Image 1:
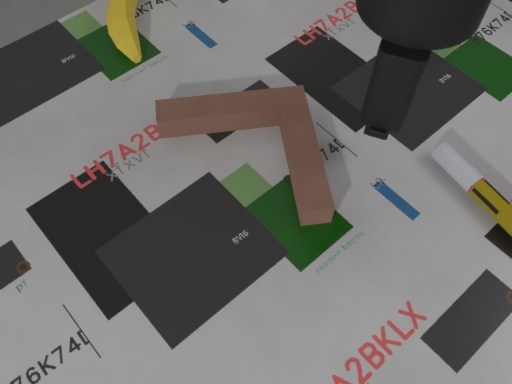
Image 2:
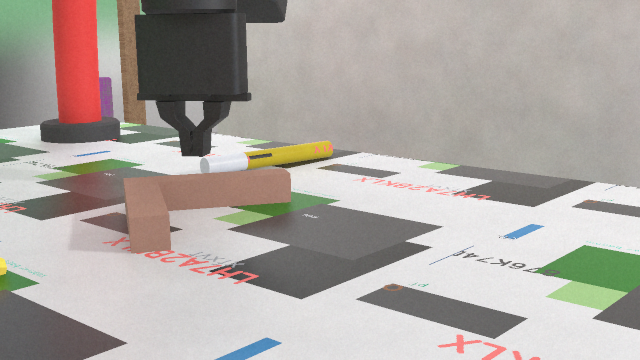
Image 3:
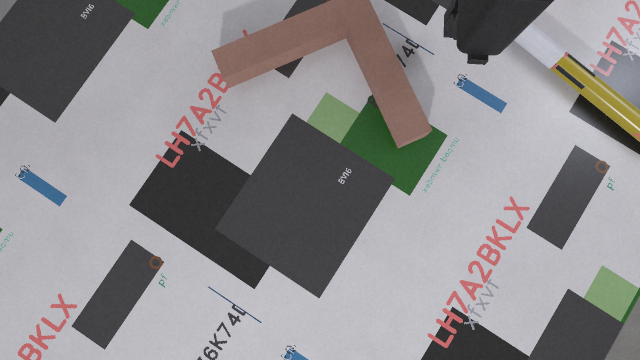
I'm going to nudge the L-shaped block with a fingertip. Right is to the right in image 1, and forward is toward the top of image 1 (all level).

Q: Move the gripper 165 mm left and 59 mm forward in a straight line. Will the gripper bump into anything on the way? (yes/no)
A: no
